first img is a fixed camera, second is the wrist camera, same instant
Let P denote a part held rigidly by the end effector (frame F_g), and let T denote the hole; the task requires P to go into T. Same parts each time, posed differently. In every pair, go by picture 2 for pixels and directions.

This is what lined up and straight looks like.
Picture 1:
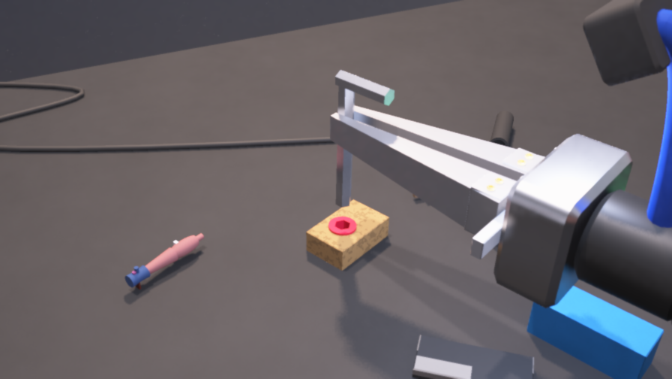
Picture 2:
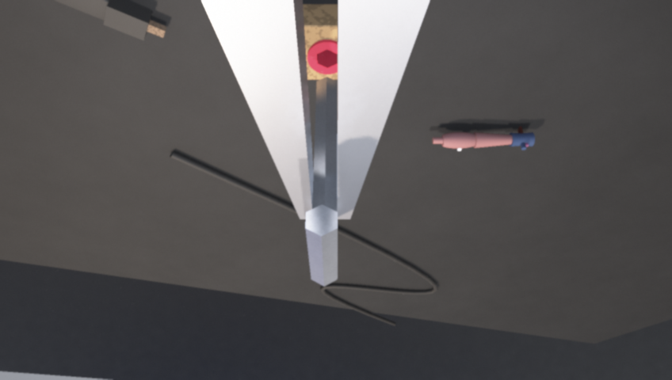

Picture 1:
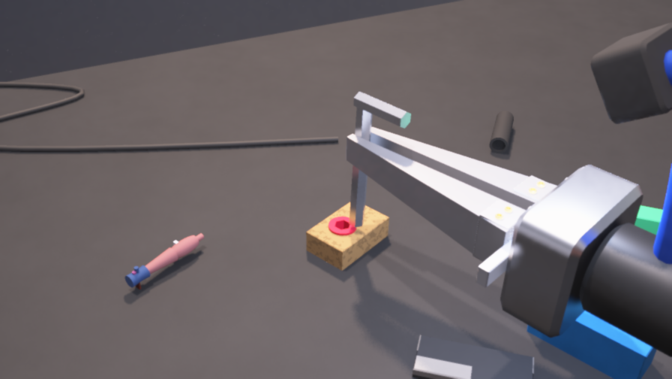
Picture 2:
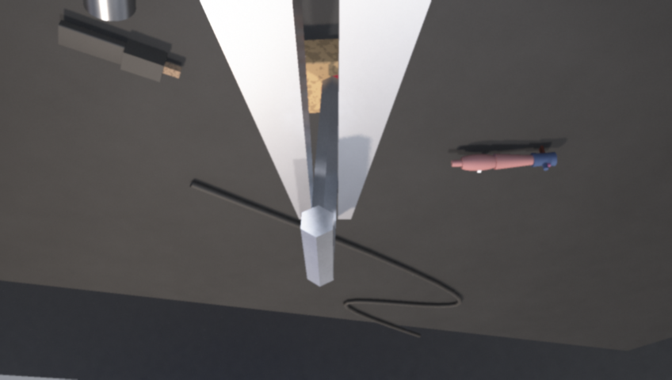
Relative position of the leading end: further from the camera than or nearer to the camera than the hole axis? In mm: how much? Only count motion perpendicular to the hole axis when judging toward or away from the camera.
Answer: Nearer, 8.2 mm
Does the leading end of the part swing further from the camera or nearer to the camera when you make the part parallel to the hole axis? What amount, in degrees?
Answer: 0°
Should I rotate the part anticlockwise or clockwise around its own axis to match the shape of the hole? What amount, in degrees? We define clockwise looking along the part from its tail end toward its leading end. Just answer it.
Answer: Anticlockwise, 3°
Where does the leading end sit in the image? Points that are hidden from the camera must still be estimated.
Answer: [332, 84]
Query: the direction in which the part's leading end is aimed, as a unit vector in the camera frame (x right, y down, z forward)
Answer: [0.04, -0.83, 0.55]

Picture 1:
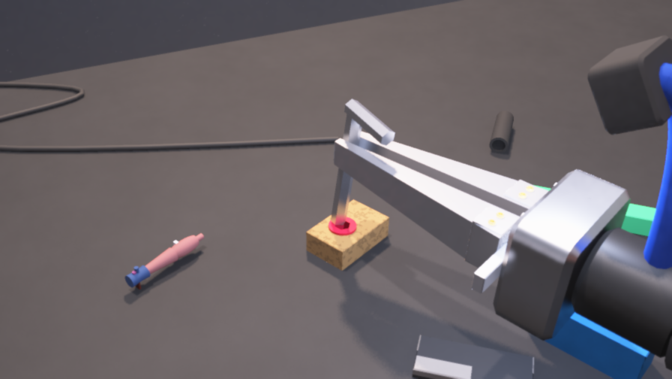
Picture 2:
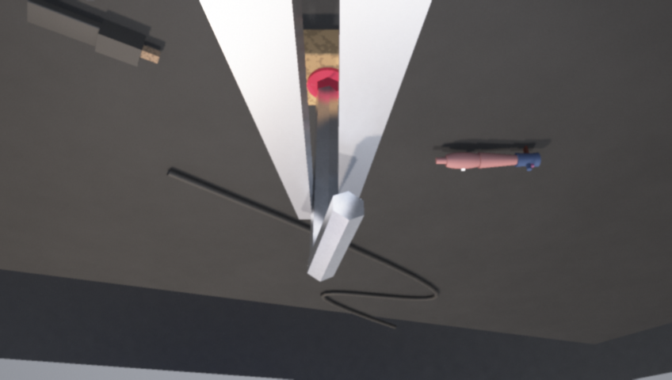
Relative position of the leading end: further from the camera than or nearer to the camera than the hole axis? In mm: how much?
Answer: Further, 4.0 mm
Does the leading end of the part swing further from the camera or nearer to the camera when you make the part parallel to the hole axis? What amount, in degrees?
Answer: Nearer, 7°
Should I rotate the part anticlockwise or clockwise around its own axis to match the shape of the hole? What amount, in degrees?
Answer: Anticlockwise, 14°
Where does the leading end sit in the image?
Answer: [326, 93]
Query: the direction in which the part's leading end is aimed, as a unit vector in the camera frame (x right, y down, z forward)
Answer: [0.00, -0.77, 0.64]
